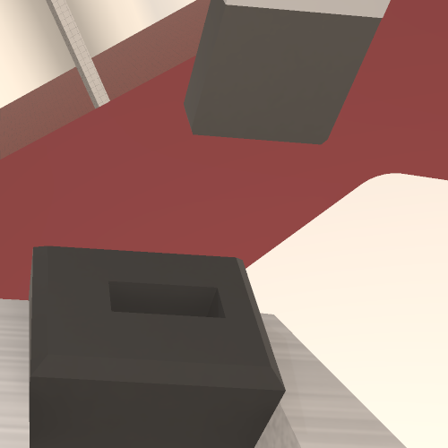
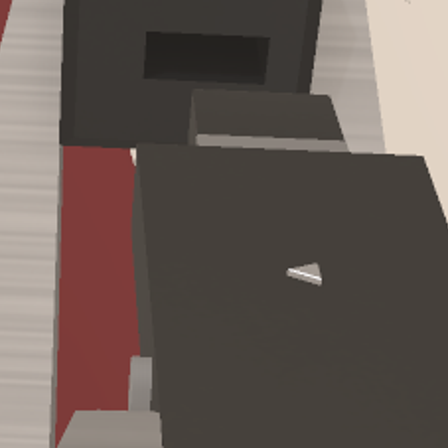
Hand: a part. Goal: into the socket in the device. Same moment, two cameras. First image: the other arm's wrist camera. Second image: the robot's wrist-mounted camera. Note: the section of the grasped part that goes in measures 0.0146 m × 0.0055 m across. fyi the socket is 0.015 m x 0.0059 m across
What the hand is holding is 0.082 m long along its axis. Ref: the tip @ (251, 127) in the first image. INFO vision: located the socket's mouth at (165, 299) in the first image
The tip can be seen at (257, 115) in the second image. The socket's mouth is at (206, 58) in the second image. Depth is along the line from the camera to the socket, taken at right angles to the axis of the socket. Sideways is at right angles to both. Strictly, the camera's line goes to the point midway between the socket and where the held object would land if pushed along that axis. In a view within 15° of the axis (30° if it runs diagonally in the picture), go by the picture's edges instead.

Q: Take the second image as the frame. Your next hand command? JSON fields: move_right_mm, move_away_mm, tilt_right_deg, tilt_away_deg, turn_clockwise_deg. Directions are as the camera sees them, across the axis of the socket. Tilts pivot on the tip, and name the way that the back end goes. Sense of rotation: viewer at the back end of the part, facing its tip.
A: {"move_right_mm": -4.9, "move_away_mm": 1.1, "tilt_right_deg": -1, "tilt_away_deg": 0, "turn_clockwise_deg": 0}
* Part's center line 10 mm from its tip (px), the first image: (284, 34)
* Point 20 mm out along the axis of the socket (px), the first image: (204, 168)
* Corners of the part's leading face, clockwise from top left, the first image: (185, 110), (307, 120), (321, 144), (192, 134)
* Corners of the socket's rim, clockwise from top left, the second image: (146, 31), (270, 37), (264, 84), (143, 78)
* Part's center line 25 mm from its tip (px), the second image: (278, 214)
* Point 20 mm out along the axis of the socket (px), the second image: (212, 118)
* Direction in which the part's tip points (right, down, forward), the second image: [0.04, -0.57, 0.82]
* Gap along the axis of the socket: 24 mm
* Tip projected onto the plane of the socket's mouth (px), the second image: (245, 42)
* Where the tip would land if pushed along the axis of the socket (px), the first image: (196, 290)
